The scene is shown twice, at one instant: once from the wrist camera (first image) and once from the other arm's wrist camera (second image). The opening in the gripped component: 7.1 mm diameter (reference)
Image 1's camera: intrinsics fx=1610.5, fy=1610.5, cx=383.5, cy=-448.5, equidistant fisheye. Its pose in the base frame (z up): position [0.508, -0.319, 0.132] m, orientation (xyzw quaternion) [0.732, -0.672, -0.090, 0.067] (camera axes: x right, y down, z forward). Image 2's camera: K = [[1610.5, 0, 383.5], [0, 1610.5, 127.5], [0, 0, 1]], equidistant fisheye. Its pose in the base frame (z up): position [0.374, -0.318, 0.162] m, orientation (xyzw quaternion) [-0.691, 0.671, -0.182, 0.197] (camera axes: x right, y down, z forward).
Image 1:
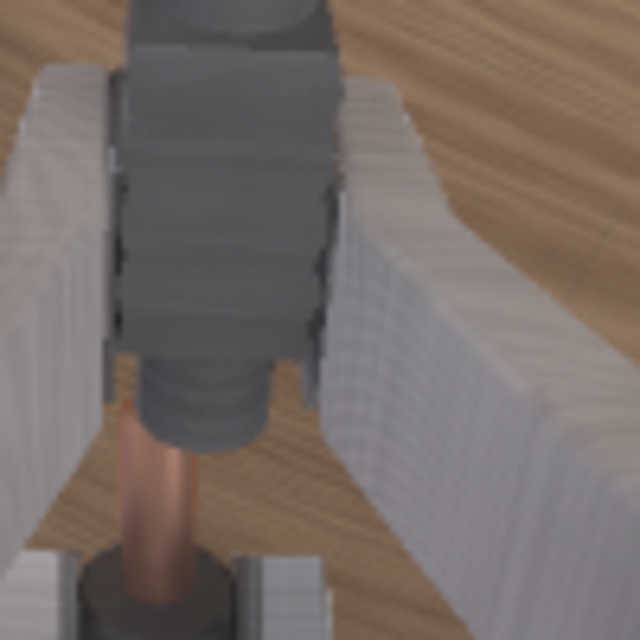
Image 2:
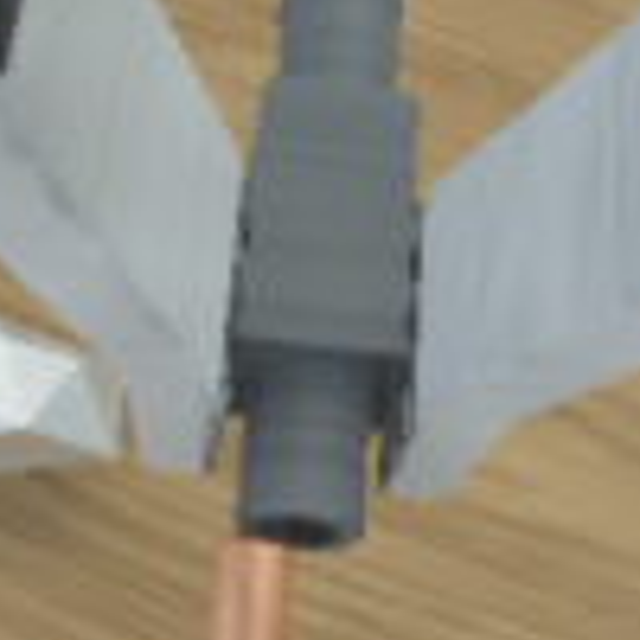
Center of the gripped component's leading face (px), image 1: (202, 412)
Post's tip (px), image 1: (159, 404)
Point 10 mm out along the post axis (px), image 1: (161, 313)
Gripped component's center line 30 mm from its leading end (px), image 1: (223, 111)
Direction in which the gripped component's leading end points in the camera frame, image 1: [-0.10, 0.98, 0.19]
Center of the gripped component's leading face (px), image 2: (298, 532)
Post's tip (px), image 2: (254, 538)
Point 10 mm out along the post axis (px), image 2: (262, 429)
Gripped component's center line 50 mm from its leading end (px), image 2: (339, 44)
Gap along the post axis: 0.4 mm
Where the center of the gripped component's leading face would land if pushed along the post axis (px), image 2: (297, 537)
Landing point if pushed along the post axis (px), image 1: (202, 416)

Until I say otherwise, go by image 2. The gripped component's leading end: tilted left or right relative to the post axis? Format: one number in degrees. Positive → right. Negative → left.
-1

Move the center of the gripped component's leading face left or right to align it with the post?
Left

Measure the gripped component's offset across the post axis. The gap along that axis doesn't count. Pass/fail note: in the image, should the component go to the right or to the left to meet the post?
To the left

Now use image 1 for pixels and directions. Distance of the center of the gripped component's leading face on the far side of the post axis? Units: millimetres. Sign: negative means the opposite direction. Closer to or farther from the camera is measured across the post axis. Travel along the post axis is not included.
-1.2

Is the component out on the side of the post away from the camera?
No

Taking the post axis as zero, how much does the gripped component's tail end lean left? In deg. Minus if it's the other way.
-1
